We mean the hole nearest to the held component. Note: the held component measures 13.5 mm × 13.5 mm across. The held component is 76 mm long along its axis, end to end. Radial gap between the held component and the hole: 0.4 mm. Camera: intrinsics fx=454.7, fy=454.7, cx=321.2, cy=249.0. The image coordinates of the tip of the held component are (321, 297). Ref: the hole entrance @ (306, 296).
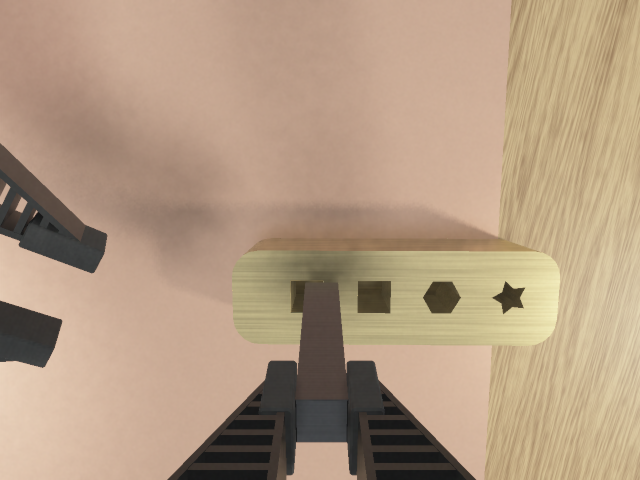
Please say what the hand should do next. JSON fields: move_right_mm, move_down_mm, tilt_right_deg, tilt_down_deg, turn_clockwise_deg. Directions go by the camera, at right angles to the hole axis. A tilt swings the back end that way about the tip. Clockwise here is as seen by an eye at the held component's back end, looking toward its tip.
{"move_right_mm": -6.8, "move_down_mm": 3.2, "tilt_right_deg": -1, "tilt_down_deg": -10, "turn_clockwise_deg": 0}
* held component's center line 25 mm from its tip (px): (321, 326)
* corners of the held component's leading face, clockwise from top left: (305, 282), (338, 282), (337, 312), (305, 312)
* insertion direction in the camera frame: [0.01, -0.15, 0.99]
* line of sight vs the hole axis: 15.0 degrees
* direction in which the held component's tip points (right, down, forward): [0.00, -0.32, 0.95]
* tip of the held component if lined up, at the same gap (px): (305, 304)
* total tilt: 9.9 degrees
